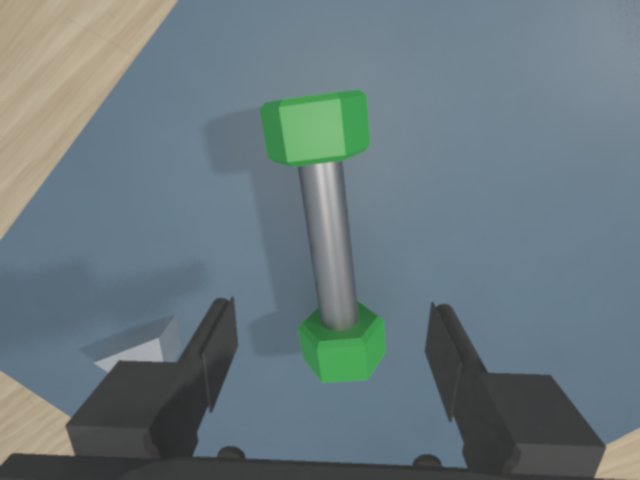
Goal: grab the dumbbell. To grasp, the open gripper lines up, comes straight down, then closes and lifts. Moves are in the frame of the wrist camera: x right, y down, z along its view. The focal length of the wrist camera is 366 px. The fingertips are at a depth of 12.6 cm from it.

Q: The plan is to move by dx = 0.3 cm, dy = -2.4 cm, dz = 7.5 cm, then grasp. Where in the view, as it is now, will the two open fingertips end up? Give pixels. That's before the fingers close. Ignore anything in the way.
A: (272, 248) and (392, 251)

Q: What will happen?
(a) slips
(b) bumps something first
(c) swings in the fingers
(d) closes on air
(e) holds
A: a

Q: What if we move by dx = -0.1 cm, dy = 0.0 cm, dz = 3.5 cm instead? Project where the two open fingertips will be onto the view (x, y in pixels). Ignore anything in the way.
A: (252, 304) and (401, 308)

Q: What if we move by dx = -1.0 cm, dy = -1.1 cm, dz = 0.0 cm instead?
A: (207, 290) and (397, 295)

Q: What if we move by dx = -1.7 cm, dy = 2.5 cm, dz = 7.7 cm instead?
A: (238, 335) and (356, 338)

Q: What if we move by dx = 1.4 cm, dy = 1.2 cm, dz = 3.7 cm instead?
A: (286, 330) and (435, 335)

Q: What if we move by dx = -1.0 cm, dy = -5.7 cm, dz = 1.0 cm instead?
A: (216, 164) and (392, 167)

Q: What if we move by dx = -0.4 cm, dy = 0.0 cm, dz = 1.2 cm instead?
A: (231, 314) and (406, 319)
